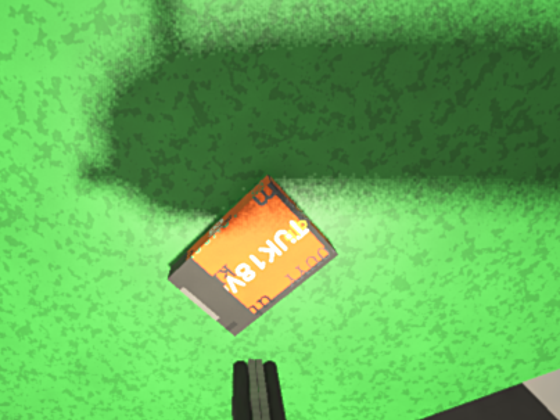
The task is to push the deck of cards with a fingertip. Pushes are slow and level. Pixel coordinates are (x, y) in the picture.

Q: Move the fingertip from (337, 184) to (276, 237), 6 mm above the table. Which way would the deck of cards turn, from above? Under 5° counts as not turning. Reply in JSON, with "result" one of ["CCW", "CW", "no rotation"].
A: {"result": "no rotation"}
